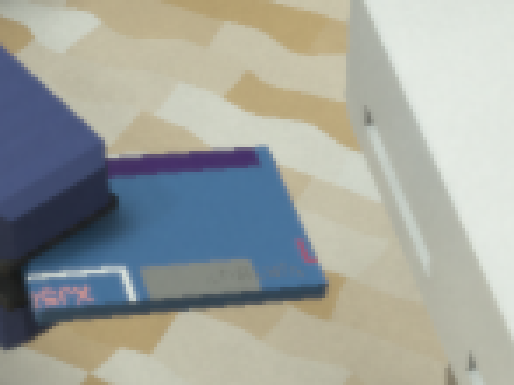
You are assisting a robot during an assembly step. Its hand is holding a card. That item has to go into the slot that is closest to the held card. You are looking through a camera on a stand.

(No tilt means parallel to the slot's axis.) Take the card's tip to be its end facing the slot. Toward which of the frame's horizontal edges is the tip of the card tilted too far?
Toward the bottom edge
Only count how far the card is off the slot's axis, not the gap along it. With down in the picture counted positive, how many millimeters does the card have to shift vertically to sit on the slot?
-2 mm
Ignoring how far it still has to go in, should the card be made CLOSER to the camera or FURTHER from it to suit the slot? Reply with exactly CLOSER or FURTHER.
FURTHER
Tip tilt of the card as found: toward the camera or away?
As found, the tip is tilted 5.9° away from the camera.
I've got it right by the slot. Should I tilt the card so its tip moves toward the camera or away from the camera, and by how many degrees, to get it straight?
Tip toward the camera, 5.9°
